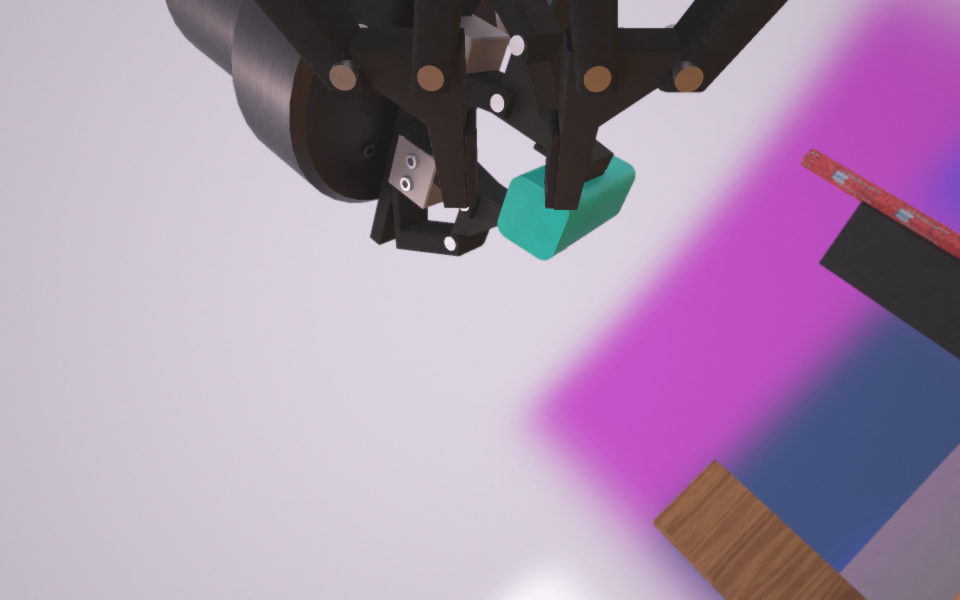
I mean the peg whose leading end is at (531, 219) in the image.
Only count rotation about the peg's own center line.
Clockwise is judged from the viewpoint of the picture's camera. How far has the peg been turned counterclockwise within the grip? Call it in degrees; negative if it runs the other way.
3

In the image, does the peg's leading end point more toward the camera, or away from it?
Toward
